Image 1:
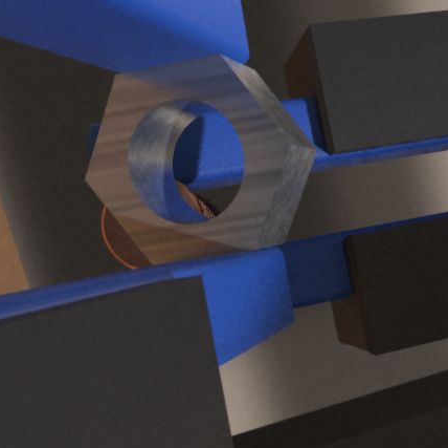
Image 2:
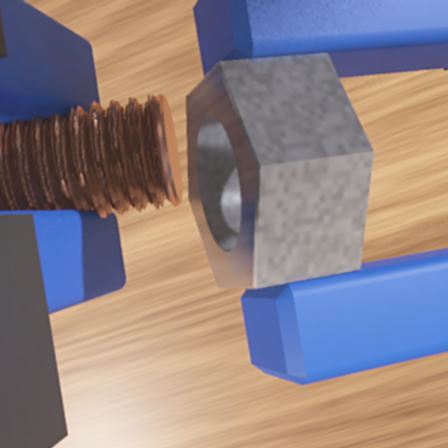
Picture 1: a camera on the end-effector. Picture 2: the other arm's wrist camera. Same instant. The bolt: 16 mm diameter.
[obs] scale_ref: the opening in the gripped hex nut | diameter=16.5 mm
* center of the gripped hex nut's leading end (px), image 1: x=224, y=166
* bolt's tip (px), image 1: x=152, y=224
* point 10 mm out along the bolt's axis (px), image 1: x=143, y=221
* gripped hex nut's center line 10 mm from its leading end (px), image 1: x=196, y=163
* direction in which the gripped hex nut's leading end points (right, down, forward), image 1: [0.15, -0.15, 0.98]
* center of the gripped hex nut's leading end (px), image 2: x=217, y=185
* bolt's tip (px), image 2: x=173, y=150
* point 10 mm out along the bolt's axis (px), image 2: x=245, y=140
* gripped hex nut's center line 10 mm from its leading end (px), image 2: x=292, y=175
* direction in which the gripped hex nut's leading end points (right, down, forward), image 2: [-0.93, 0.18, -0.31]
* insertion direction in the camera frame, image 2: [-0.99, 0.13, 0.03]
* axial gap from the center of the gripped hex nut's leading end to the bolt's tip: 5.9 mm
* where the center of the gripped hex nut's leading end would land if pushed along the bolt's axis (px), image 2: x=169, y=191
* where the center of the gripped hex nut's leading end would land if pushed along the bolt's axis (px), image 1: x=225, y=170
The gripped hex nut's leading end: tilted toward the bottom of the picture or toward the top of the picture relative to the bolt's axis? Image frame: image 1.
up
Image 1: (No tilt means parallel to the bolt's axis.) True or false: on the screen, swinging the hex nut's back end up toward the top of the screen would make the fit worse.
False
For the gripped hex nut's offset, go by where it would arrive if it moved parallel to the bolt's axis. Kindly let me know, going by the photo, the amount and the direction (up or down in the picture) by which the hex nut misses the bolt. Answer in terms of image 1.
Up, 8.6 mm
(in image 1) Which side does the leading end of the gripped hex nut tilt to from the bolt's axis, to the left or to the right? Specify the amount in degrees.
right, 19°
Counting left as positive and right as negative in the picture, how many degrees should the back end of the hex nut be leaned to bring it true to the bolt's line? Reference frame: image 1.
-19°
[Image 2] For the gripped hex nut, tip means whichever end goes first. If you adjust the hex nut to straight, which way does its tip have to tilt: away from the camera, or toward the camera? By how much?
Away from the camera, 20 degrees
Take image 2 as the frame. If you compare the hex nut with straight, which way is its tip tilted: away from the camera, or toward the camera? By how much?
Toward the camera, 20 degrees
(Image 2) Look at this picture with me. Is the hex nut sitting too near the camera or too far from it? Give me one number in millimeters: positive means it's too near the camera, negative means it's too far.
+13.2 mm
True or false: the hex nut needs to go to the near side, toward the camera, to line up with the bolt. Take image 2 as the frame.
False
